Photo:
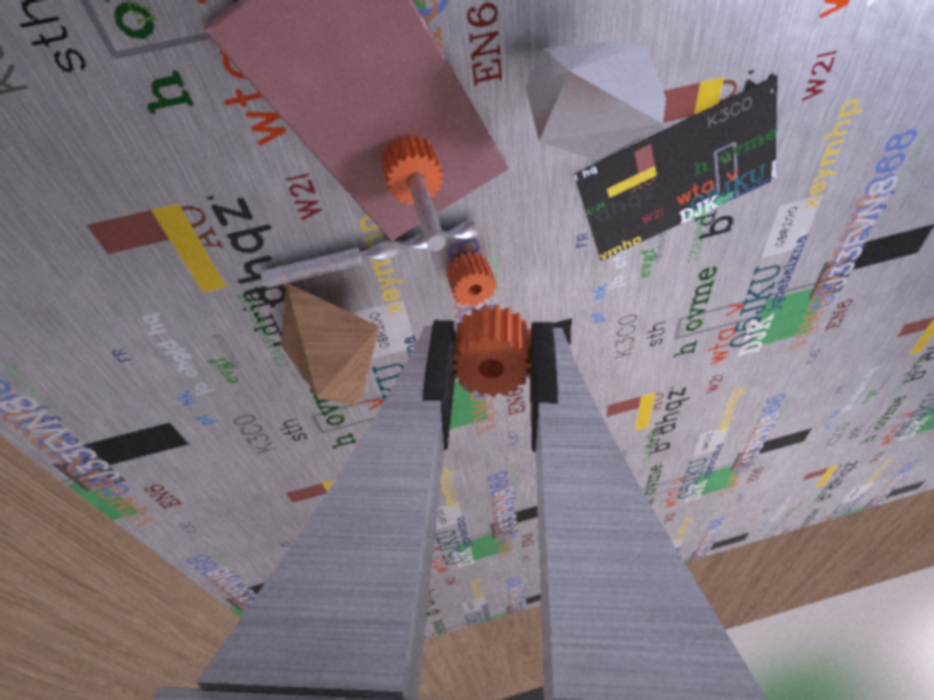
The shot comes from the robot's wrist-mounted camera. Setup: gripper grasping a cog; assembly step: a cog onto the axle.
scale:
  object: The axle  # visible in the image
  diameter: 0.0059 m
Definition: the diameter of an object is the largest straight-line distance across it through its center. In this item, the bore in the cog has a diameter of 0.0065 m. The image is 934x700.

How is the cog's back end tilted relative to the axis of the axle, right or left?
Left
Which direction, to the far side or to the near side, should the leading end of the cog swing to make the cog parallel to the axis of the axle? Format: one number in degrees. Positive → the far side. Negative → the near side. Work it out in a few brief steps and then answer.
Leading end at (492, 334)
10 mm back along its center line: (491, 358)
If it were straight, that would be at (503, 362)
The difference has a component of 5.2 px to the near side
At about 2.41 px/mm, that's 5.2 / 2.41 = 2.2 mm
Its back end leans asin(2.2 / 10) = 13° that way, so its leading end points to the far side
Final answer: -13
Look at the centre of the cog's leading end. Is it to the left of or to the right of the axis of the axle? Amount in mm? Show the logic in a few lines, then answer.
Leading end at (492, 334), axle at (436, 243)
Gap along the axis ≈ 43.2 mm
Pushed straight on, it lands at (456, 234)
Its miss has a component of 21.7 px right
Scale that way ≈ 3.22 px/mm
Offset = 21.7 / 3.22 = 6.7 mm
Final answer: Right, 6.7 mm
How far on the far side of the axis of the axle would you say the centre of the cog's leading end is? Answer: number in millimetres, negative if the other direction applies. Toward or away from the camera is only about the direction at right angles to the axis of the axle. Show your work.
Leading end at (492, 334), axle at (436, 243)
Gap along the axis ≈ 43.2 mm
Pushed straight on, it lands at (456, 234)
Its miss has a component of 1.5 px to the near side
Scale that way ≈ 2.5 px/mm
Offset = 1.5 / 2.5 = 0.6 mm
Final answer: -0.6
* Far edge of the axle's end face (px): (438, 250)
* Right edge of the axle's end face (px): (445, 240)
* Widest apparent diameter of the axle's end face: 19 px
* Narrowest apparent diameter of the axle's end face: 15 px
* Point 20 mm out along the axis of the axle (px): (450, 286)
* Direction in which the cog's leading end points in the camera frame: [0.05, -0.64, 0.76]
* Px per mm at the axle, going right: 3.2
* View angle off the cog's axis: 39 degrees
